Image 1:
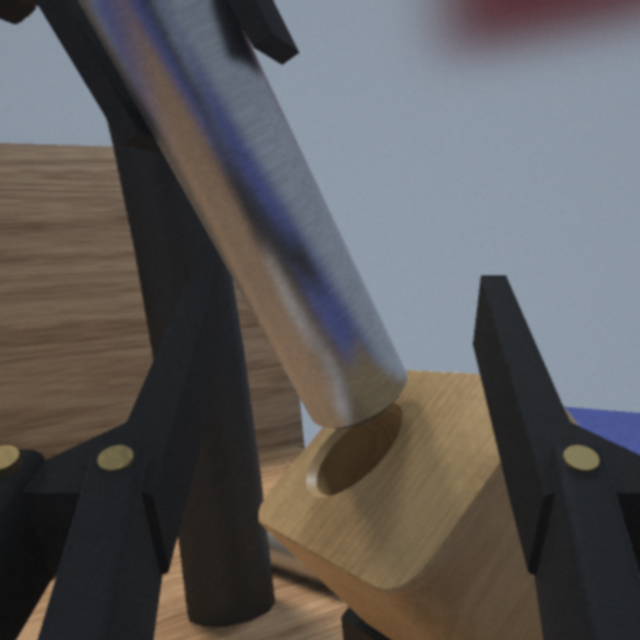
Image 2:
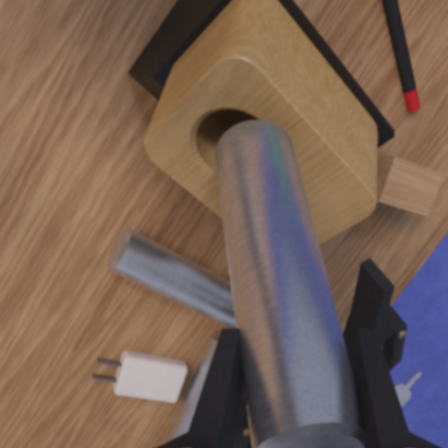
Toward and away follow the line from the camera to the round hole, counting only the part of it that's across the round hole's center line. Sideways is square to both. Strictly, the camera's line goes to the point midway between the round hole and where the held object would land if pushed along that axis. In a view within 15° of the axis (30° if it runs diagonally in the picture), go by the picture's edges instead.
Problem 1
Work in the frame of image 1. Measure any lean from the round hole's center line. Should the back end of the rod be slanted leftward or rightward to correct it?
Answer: It should be slanted leftward.
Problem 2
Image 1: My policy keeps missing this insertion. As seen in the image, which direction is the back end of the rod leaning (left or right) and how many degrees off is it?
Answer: Right, 13 degrees
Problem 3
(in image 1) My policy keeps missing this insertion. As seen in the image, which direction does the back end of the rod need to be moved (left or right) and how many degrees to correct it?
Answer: Left, 13 degrees
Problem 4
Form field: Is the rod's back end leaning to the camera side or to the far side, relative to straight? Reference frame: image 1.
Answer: The back end leans 6° to the camera side.
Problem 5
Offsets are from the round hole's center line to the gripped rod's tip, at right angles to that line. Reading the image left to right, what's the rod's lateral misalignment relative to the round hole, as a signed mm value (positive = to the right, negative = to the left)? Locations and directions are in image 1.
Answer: +10.7 mm
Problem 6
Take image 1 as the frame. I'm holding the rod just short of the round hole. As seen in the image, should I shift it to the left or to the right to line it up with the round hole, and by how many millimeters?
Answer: To the left, 10.7 mm
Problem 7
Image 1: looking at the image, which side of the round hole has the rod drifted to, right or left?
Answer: right
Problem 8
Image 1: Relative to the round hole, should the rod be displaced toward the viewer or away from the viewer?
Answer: Toward the viewer
